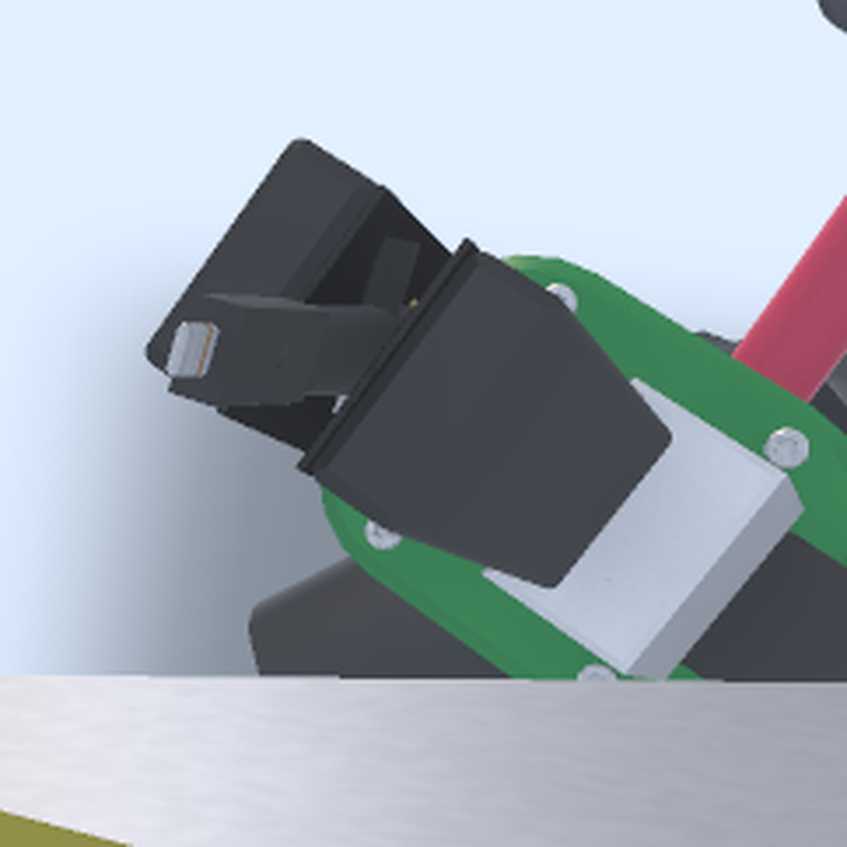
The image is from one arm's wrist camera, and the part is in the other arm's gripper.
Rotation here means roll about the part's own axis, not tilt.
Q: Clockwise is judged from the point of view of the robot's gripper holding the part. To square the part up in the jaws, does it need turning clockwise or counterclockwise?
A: counterclockwise

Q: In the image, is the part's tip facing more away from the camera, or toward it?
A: toward

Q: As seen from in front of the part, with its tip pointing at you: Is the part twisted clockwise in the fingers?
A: no
